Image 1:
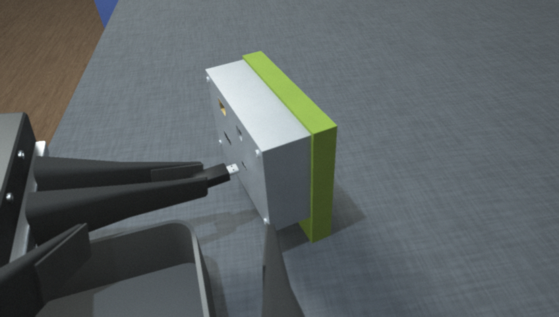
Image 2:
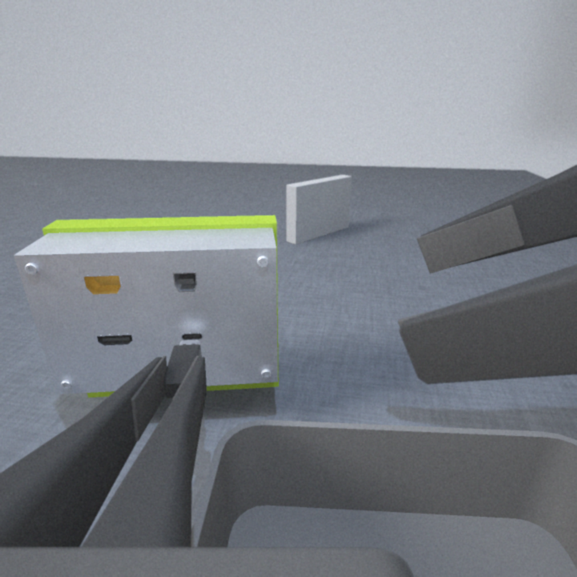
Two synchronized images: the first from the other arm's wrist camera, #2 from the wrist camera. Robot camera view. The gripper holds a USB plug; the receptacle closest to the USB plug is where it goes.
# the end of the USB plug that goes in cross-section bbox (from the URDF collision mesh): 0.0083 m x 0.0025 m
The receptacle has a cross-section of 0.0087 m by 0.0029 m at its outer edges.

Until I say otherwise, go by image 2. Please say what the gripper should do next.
It's lined up and straight, so slide it straight in.
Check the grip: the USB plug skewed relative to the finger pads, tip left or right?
Left
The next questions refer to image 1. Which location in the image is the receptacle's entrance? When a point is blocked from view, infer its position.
(244, 165)
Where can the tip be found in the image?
(237, 167)
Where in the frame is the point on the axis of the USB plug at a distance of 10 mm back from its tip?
(222, 172)
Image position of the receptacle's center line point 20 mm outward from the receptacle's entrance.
(214, 175)
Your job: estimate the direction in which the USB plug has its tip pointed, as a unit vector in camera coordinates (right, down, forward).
[0.90, -0.31, 0.29]
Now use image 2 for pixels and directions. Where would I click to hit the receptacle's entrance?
(192, 336)
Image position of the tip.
(190, 342)
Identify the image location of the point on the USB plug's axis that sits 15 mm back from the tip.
(185, 363)
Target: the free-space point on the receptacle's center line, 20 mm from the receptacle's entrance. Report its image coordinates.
(185, 363)
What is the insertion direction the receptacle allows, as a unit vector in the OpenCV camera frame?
[-0.09, -0.42, 0.90]
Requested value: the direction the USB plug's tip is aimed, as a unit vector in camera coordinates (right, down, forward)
[-0.09, -0.42, 0.90]
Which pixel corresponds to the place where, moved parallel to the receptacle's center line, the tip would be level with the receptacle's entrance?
(191, 336)
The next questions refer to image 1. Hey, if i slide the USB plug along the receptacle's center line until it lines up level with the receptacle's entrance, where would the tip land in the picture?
(244, 165)
